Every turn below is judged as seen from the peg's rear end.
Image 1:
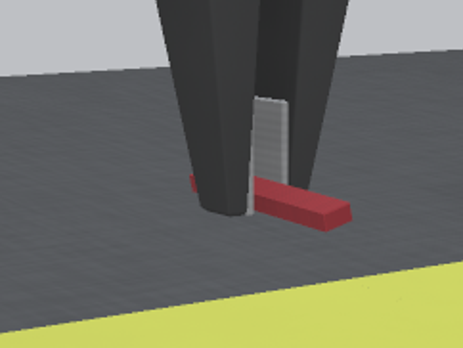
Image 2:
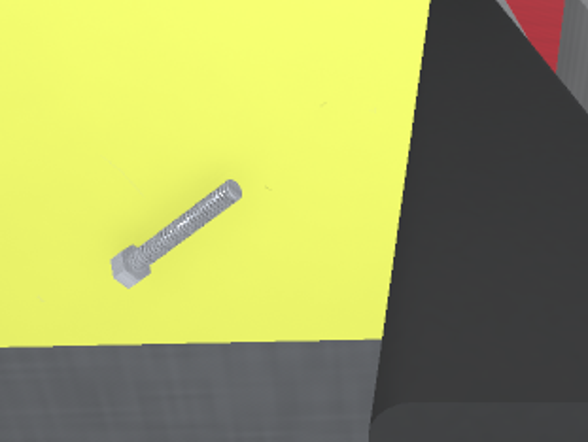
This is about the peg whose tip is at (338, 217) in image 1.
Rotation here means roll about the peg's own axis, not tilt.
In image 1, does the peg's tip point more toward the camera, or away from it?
Toward
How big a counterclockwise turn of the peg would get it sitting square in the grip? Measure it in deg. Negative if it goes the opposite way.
14
